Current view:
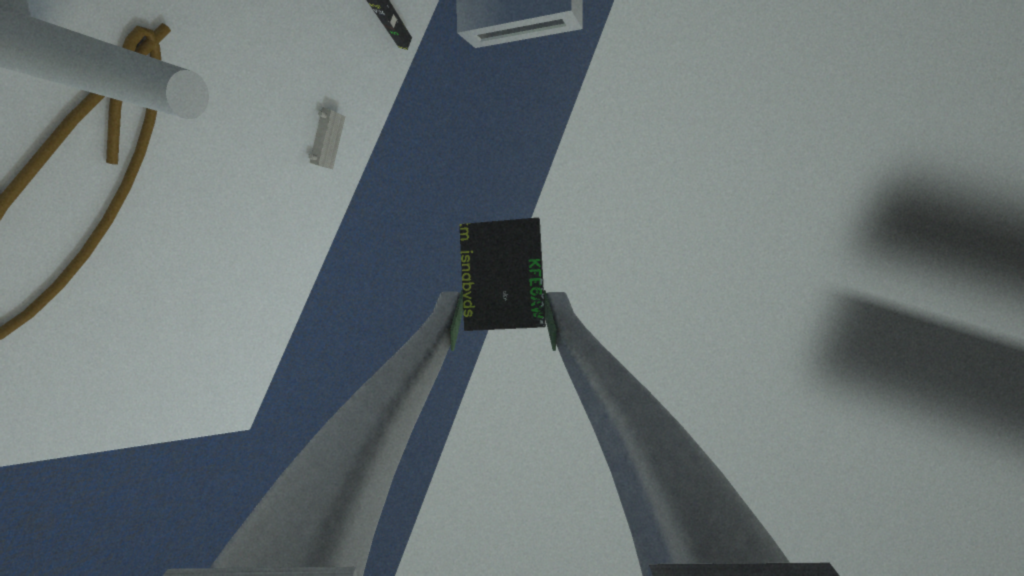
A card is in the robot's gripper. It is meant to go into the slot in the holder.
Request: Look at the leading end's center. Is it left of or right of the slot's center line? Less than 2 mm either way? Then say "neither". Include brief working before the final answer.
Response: Leading end at (499, 221), slot at (519, 30)
Gap along the axis ≈ 52.9 mm
Pushed straight in, it lands at (498, 34)
Its miss has a component of 20.9 px left
Scale that way ≈ 3.53 px/mm
Offset = 20.9 / 3.53 = 5.9 mm
=> Left
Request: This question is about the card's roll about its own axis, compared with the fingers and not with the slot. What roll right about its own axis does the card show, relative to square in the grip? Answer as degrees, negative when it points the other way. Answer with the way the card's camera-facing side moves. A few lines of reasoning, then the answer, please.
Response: Across its leading end, its midline runs from (460, 224) to (539, 217)
Square in the fingers, that would run from (458, 223) to (539, 219)
So it's rolled about 11° left
=> -11
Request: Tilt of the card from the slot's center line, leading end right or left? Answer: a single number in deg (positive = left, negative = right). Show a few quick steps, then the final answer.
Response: Leading end at (499, 221)
30 mm back along its center line: (504, 322)
If it were straight, that would be at (499, 321)
The difference has a component of 4.8 px right
At about 3.35 px/mm, that's 4.8 / 3.35 = 1.4 mm
Its tail end leans asin(1.4 / 30) = 3° that way, so its leading end points left
=> 3
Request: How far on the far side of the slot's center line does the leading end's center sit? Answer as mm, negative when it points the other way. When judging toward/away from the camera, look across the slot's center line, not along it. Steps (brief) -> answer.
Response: Leading end at (499, 221), slot at (519, 30)
Gap along the axis ≈ 52.9 mm
Pushed straight in, it lands at (498, 34)
Its miss has a component of 3.7 px away from the camera
Scale that way ≈ 1.56 px/mm
Offset = 3.7 / 1.56 = 2.4 mm
=> 2.4
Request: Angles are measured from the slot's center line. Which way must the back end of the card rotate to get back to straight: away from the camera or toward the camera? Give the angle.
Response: Away from the camera, 9°
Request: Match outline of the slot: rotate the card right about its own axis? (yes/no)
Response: No
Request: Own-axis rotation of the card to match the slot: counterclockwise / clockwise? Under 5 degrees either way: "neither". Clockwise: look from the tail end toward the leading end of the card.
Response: Counterclockwise
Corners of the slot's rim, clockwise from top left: (475, 36), (560, 20), (564, 25), (481, 40)
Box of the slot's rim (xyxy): [475, 20, 564, 40]
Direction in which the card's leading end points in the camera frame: [-0.05, -1.00, 0.06]
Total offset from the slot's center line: 6.4 mm
